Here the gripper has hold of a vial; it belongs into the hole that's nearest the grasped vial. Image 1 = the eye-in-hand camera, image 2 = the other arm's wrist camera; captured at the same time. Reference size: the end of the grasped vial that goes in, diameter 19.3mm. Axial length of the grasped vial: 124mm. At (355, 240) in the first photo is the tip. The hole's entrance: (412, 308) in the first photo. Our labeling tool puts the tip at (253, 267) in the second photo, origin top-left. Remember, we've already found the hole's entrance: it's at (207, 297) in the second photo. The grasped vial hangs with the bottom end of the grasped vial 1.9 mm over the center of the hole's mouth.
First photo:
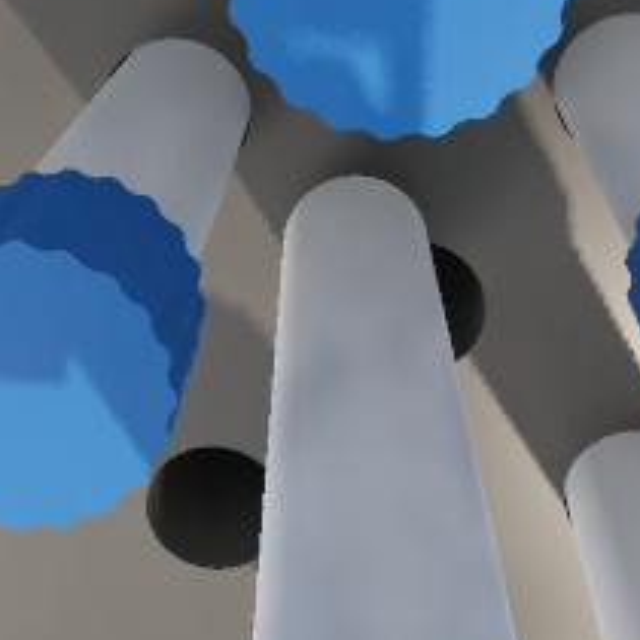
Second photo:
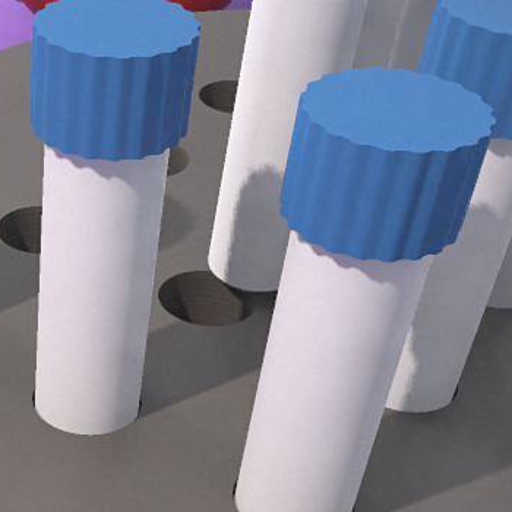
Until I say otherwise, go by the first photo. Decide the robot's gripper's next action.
Swing the vial's back end 3 deg to the left, pivoting on its tip. Shift the vial 8 mm to the right and 11 mm away from the viewer. Then guide it straight in.
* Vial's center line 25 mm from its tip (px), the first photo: (361, 331)
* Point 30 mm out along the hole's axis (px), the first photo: (420, 435)
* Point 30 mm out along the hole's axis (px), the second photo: (229, 162)
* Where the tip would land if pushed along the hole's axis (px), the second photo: (252, 275)
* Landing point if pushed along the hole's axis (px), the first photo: (355, 234)

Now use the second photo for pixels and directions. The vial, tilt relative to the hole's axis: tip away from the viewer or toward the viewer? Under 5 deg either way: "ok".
ok

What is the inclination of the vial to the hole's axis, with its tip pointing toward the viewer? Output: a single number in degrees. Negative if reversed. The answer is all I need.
-3
